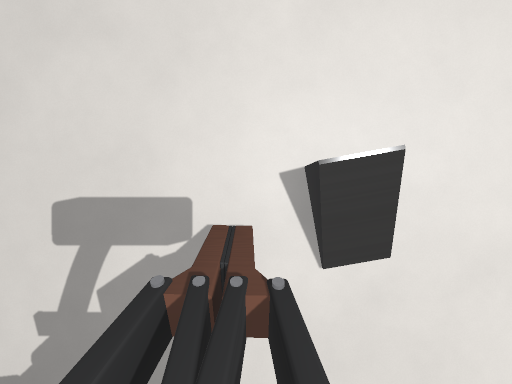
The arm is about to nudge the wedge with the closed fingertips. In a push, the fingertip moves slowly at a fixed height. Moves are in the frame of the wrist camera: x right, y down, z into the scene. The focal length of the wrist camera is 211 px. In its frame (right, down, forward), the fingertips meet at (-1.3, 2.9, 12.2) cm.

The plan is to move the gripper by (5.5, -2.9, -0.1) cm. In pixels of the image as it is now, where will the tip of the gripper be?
(329, 191)

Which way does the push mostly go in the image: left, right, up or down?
right

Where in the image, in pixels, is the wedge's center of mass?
(351, 198)

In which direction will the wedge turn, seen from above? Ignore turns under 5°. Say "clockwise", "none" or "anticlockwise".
clockwise

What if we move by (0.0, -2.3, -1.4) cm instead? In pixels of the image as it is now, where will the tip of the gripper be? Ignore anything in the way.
(230, 203)

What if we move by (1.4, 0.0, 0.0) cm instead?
(257, 241)
